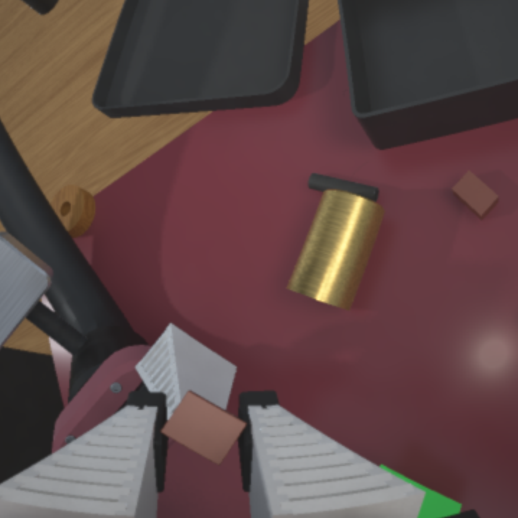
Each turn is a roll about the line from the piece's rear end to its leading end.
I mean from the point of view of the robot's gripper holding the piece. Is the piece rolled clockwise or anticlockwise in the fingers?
clockwise
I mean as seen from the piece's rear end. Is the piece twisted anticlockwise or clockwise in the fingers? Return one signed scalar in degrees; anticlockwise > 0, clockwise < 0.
-32
